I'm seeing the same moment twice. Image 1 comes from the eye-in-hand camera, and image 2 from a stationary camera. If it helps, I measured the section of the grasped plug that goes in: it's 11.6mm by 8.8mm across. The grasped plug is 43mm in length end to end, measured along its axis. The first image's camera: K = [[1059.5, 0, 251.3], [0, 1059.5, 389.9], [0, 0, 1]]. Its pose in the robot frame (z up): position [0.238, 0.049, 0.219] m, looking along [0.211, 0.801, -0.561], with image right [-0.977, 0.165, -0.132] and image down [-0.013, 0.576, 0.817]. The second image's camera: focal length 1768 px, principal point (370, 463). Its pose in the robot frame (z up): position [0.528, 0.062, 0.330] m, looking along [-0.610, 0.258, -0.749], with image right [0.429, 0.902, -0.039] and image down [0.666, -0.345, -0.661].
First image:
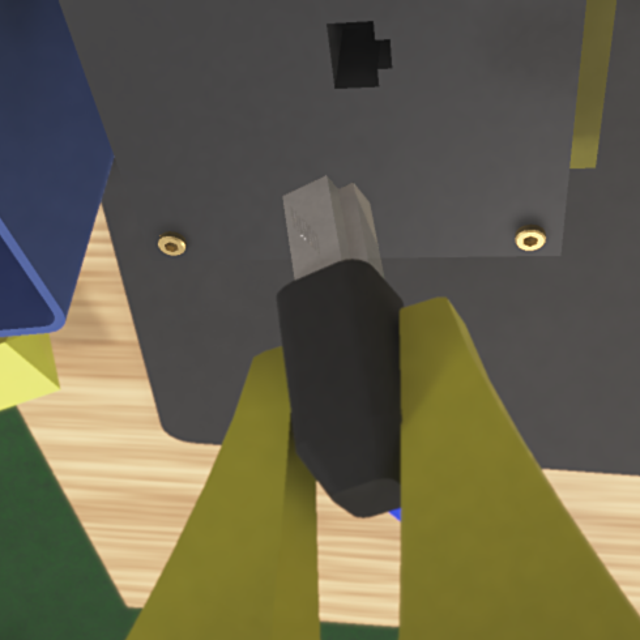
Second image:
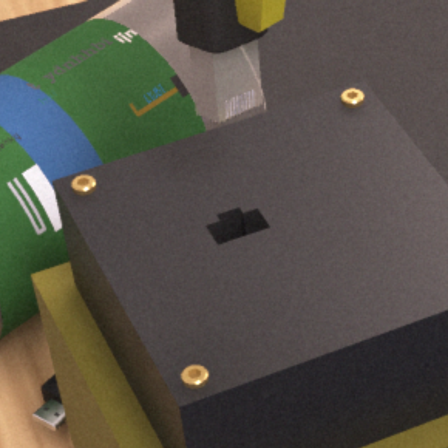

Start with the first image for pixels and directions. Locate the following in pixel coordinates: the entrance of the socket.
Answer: (353, 56)
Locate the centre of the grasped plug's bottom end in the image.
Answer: (324, 207)
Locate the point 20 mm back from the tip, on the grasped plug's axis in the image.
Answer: (345, 330)
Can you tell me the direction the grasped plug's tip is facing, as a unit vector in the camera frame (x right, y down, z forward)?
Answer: [-0.09, -0.85, 0.51]
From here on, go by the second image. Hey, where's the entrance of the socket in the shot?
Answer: (237, 226)
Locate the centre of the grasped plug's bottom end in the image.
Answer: (229, 110)
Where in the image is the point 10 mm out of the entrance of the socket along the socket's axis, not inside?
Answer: (233, 189)
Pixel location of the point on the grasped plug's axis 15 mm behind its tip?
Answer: (222, 36)
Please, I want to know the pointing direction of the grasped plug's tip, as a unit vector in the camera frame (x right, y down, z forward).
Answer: [0.04, 0.82, 0.57]
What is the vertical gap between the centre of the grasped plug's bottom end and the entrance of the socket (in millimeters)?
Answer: 31
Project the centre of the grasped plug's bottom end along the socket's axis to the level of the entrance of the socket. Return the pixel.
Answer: (244, 229)
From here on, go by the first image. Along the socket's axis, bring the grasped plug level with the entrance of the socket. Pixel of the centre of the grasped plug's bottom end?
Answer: (343, 60)
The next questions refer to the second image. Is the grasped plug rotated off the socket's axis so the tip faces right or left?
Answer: left
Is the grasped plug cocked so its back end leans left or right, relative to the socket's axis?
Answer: right
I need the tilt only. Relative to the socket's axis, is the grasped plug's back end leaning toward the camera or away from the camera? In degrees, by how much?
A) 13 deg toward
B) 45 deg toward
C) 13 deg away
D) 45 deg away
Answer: C
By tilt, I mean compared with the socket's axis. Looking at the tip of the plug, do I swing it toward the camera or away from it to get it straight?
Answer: Away
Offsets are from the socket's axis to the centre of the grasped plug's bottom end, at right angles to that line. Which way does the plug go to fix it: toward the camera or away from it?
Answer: Away from the camera, 1 mm.
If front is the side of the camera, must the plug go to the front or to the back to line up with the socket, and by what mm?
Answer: To the back, 1 mm.
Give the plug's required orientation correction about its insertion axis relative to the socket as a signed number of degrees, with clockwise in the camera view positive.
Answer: 21°
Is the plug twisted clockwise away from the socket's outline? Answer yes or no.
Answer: No
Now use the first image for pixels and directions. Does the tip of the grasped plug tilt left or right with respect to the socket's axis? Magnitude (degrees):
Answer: 13 deg left
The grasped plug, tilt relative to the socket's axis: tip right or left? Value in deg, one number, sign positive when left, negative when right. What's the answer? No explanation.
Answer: 13
